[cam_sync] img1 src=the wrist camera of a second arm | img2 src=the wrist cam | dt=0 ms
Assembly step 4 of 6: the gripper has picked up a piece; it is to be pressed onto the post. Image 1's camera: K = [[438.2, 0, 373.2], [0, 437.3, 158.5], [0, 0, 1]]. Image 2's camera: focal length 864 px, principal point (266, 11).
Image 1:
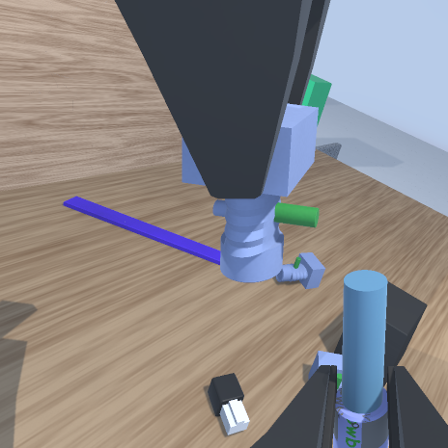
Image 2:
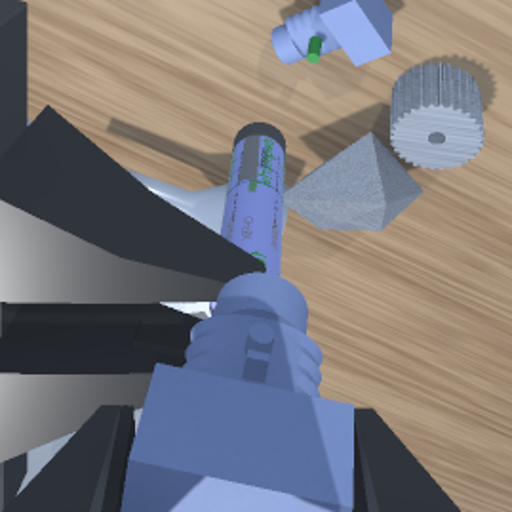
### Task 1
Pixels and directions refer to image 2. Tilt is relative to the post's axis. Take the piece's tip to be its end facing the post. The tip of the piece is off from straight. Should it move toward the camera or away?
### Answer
away
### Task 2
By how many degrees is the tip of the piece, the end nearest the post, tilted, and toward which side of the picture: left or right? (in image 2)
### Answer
4° to the right
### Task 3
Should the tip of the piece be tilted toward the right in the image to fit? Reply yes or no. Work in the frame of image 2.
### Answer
no
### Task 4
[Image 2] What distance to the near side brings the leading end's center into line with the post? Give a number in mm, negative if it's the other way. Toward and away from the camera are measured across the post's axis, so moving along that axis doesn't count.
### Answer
-28.3
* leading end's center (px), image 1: (251, 266)
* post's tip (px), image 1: (365, 280)
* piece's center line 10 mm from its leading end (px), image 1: (253, 230)
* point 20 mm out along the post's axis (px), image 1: (367, 202)
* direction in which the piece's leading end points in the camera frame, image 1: [-0.12, 0.95, 0.28]
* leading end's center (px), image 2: (262, 308)
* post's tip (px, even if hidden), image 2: (231, 436)
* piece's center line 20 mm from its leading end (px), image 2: (246, 410)
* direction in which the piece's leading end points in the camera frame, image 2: [0.11, -0.40, 0.91]
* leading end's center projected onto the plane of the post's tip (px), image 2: (262, 302)
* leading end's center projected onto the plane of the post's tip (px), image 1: (251, 272)
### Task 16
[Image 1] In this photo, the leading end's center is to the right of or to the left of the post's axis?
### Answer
left
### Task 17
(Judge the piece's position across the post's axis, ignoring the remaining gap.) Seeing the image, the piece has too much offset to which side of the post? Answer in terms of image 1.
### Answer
The left
